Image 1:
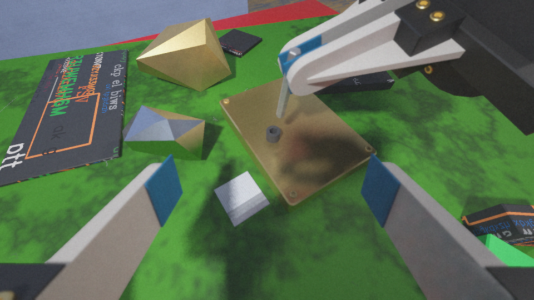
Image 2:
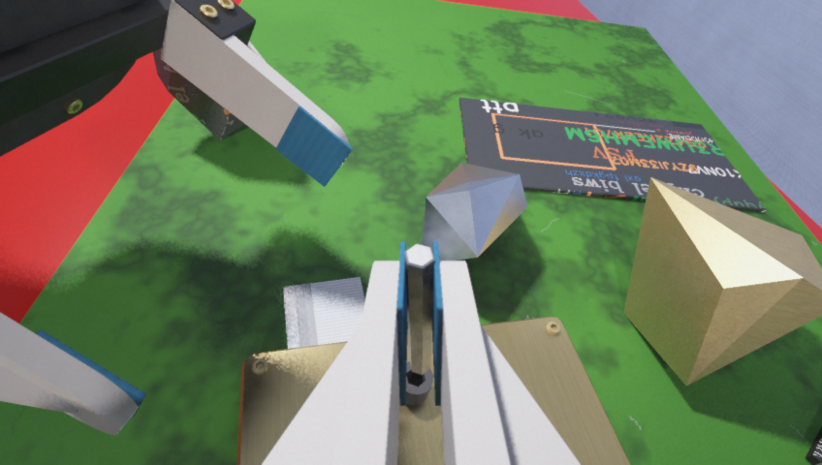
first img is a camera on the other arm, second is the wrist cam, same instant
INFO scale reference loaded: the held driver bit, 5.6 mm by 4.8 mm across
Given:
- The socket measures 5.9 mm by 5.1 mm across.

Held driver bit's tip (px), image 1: (280, 115)
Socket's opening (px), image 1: (273, 130)
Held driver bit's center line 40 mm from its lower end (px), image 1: (292, 60)
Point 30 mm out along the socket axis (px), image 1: (275, 96)
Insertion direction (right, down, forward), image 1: [-0.02, 0.57, 0.82]
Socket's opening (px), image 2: (415, 376)
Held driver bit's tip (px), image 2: (420, 364)
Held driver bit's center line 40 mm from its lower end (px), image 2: (419, 272)
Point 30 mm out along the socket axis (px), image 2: (432, 322)
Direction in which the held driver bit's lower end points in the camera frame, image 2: [0.02, 0.65, 0.76]
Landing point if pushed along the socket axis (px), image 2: (412, 388)
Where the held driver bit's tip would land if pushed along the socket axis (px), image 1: (278, 130)
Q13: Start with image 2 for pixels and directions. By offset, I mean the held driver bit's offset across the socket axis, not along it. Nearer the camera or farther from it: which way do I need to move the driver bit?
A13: Farther from it.
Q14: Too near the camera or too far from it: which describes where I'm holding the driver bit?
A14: Too near the camera.
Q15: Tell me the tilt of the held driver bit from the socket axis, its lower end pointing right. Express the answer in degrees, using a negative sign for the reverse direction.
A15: 7
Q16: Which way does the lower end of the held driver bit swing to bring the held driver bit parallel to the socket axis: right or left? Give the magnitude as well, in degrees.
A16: Left, 7°
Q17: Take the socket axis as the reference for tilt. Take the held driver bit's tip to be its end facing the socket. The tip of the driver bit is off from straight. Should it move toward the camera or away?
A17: toward
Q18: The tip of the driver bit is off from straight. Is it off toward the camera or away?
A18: away
